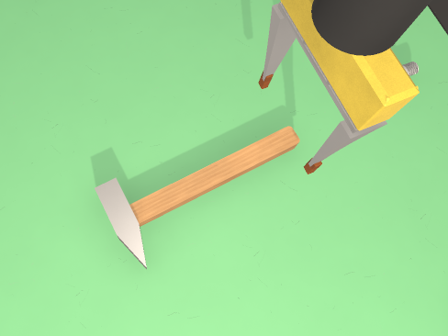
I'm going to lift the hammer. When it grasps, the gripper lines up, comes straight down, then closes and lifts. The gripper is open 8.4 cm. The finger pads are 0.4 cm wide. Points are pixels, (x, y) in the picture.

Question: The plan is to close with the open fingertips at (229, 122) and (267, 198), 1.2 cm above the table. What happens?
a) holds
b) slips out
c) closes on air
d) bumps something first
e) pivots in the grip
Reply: e
